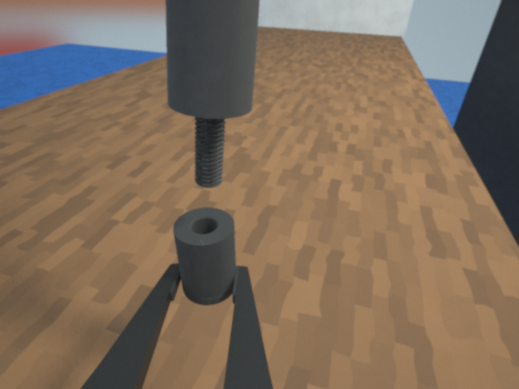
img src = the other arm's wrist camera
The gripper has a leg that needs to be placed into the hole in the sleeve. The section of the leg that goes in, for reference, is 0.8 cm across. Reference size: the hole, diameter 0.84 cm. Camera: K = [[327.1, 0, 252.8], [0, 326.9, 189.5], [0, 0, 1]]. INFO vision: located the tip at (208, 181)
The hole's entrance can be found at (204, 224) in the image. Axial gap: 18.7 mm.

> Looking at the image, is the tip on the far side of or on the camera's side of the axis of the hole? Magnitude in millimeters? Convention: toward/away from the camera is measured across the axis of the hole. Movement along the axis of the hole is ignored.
4 mm to the camera's side
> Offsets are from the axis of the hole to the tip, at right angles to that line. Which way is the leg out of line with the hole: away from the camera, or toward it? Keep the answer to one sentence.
It is out of line toward the camera.
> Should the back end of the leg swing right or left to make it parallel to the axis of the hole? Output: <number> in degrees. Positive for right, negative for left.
-5
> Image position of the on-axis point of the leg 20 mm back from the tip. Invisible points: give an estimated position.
(210, 114)
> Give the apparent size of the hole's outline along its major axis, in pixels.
26
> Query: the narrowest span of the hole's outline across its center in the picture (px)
16
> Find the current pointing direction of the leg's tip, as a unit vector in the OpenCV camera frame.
[-0.09, 0.85, 0.52]
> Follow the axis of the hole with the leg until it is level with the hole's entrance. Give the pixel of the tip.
(212, 231)
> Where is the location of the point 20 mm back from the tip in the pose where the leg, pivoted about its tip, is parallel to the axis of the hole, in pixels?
(203, 114)
